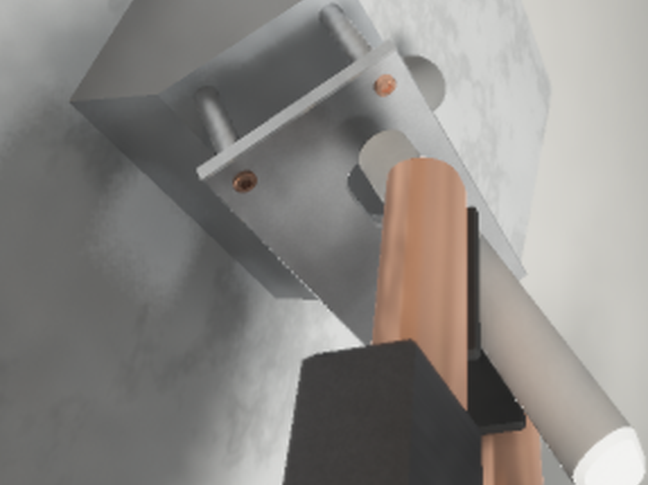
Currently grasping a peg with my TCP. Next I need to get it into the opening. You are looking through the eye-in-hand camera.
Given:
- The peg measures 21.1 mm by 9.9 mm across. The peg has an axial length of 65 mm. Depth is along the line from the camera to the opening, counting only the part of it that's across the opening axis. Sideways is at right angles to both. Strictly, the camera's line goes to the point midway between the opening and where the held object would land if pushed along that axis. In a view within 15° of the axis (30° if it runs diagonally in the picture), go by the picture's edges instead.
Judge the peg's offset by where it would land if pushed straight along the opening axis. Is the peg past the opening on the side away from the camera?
No
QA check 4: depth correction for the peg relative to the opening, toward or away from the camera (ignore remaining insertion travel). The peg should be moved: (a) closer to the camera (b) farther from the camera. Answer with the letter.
b
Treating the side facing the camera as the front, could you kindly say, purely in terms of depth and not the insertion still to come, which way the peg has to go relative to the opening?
Toward the back
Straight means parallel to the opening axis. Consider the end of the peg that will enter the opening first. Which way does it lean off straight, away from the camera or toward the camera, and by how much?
Toward the camera, 2.0°
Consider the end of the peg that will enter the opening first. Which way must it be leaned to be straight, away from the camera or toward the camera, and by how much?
Away from the camera, 2.0°
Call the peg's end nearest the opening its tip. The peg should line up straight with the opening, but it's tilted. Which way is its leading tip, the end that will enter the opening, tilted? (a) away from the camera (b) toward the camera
b
